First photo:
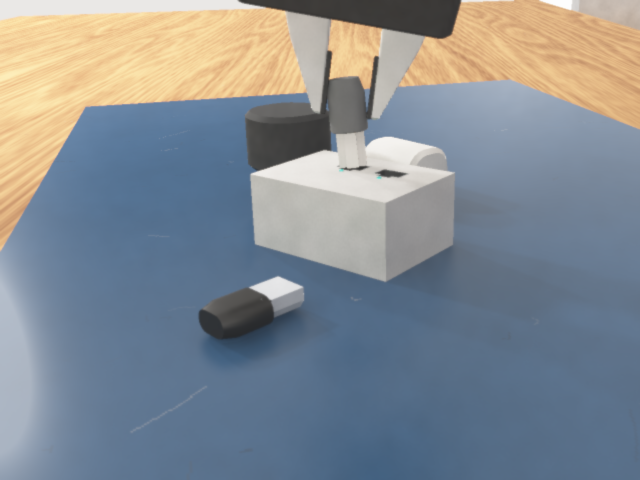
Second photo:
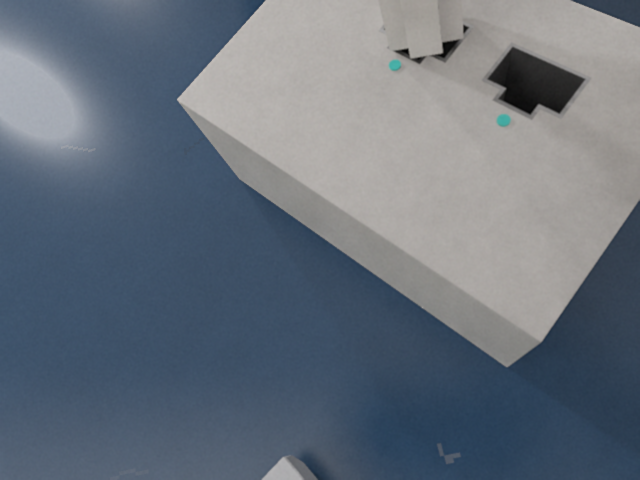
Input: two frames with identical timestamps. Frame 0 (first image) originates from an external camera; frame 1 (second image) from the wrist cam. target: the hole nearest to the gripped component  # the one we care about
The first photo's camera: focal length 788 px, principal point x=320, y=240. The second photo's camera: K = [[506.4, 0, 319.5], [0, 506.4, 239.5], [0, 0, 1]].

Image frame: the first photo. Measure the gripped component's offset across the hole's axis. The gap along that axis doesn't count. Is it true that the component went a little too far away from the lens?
No
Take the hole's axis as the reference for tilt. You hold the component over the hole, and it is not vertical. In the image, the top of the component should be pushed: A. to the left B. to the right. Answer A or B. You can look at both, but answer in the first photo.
B
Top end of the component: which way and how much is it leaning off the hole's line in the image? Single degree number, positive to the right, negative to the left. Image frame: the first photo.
-5°
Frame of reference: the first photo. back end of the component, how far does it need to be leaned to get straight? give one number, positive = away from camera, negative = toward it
-3°
